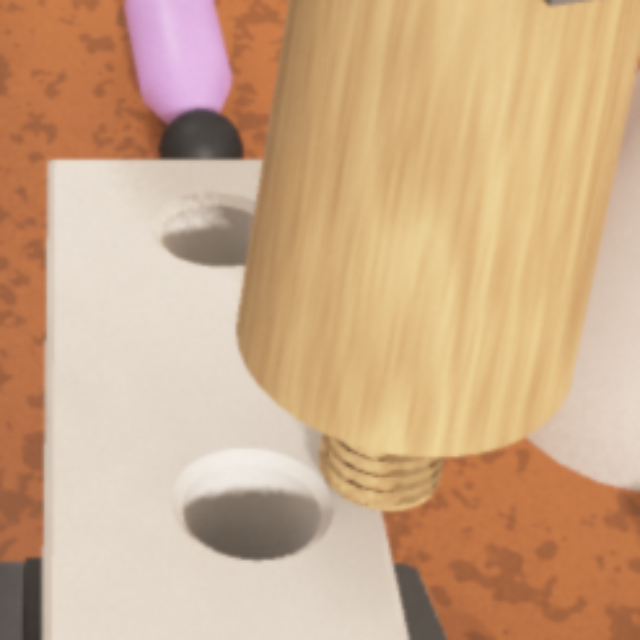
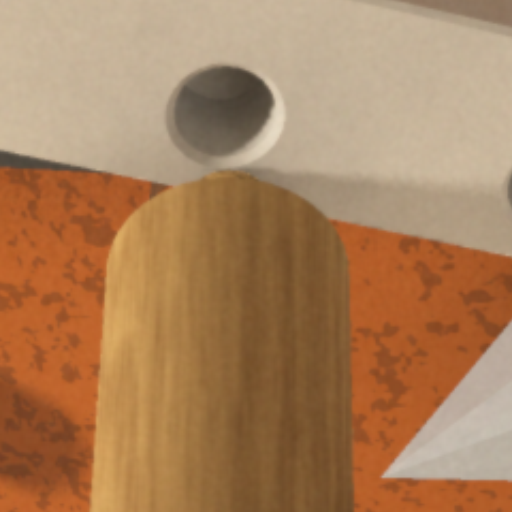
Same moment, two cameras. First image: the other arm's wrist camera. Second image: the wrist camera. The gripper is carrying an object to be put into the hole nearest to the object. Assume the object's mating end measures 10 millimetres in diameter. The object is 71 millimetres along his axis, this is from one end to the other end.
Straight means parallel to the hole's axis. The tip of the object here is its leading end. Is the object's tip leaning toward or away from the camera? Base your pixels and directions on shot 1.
It's leaning away from the camera.
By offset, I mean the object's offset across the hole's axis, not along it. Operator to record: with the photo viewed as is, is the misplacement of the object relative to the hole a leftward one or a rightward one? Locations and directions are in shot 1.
Rightward
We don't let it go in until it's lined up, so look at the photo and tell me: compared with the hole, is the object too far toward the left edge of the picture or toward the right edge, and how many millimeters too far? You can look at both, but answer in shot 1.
Toward the right edge, 9.5 mm
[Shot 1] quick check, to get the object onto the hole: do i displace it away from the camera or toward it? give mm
toward the camera, 5.3 mm
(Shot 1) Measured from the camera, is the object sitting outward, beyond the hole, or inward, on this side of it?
Outward
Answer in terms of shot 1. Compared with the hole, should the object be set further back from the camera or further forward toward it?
Further forward
